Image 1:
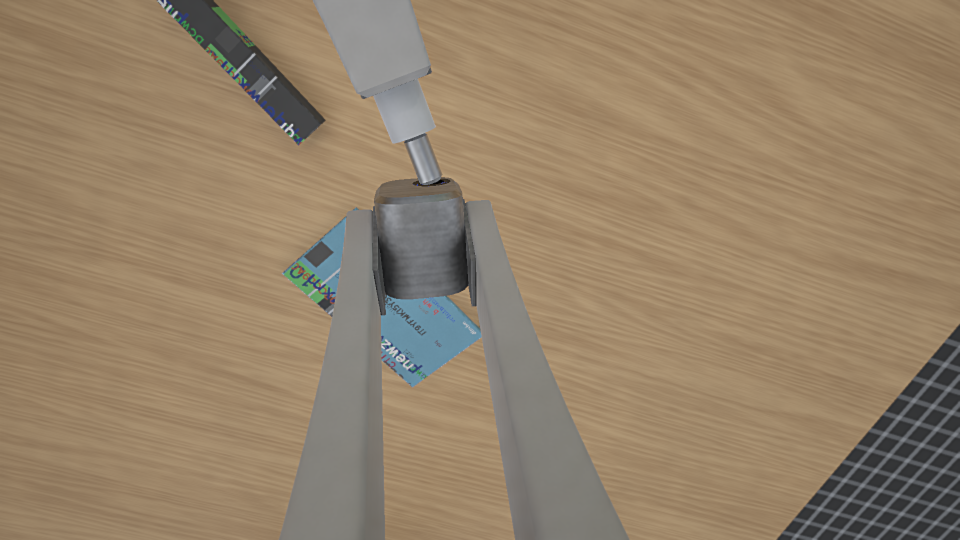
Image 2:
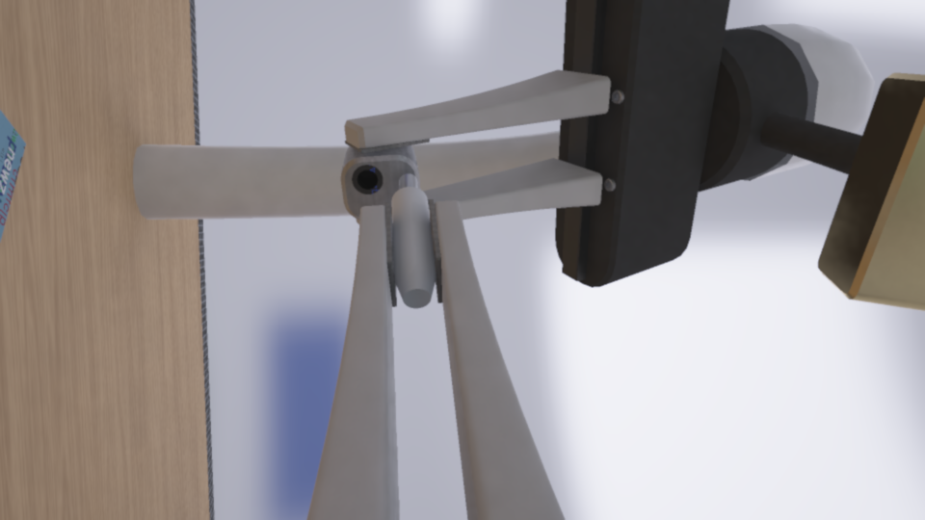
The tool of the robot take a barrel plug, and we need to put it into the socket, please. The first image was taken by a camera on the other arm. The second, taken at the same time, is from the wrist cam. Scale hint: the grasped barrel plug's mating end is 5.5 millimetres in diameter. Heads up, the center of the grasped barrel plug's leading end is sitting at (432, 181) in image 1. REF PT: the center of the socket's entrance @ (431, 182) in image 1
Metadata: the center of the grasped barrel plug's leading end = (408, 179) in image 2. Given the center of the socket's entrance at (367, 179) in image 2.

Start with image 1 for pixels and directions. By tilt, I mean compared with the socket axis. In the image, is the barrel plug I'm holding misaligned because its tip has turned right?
Yes

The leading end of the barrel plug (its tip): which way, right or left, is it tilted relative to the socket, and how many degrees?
Right, 17°

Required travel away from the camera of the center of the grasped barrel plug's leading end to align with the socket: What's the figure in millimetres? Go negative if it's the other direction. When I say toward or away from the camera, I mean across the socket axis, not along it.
12.1

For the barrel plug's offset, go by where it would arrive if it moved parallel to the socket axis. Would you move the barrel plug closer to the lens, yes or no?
No
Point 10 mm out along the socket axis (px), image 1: (428, 141)
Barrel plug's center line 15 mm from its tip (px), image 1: (407, 117)
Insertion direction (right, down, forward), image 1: [0.05, 0.94, 0.35]
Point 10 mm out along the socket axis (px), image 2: (366, 190)
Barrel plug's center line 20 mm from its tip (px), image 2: (411, 221)
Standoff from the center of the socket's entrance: 2.5 mm
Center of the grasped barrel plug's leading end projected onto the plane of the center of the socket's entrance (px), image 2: (407, 177)
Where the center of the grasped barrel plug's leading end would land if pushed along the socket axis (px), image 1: (433, 192)
